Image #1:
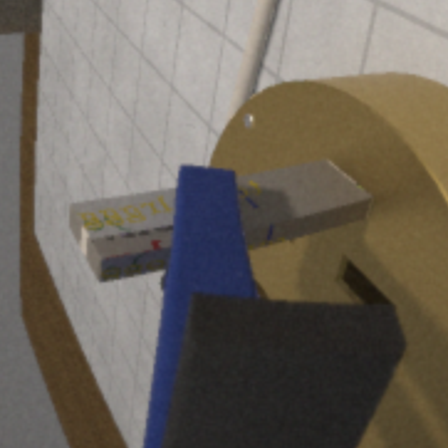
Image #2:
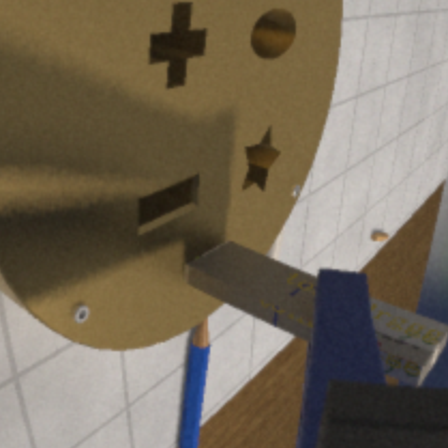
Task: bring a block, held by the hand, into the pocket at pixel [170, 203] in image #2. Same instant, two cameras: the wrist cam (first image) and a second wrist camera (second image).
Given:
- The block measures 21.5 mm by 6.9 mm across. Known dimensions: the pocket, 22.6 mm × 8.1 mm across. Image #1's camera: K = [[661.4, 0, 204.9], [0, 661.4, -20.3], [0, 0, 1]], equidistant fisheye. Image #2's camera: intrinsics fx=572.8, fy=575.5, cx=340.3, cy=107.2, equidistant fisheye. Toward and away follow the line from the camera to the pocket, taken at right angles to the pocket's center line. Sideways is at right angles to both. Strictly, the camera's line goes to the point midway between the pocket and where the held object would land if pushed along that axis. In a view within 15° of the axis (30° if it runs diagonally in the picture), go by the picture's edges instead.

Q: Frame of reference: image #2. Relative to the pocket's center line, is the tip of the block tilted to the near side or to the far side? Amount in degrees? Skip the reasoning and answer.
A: 2.1 degrees to the far side

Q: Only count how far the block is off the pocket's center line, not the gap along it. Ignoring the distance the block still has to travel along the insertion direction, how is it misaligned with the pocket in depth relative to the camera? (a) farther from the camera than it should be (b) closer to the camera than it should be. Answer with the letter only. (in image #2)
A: a

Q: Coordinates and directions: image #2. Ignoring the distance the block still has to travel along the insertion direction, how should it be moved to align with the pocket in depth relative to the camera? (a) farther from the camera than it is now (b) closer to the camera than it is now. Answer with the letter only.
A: b

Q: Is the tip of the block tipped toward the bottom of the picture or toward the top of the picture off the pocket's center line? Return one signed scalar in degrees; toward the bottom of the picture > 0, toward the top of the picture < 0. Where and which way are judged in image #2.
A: -0.7

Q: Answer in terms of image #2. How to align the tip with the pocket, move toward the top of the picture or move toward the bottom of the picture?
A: up
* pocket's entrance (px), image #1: (364, 293)
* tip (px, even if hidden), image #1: (348, 187)
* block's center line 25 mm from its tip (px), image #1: (274, 205)
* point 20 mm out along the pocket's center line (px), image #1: (306, 311)
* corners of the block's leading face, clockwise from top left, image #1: (328, 160), (373, 197), (368, 215), (324, 178)
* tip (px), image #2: (206, 260)
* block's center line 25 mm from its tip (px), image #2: (271, 289)
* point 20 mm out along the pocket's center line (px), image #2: (227, 227)
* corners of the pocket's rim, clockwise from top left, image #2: (142, 201), (196, 178), (195, 204), (141, 229)
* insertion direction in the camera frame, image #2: [-0.89, -0.23, 0.39]
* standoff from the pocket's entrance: 0.06 cm
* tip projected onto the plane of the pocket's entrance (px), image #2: (205, 259)
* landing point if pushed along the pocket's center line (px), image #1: (349, 187)

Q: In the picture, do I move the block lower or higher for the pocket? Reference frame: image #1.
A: Move it lower in the picture.
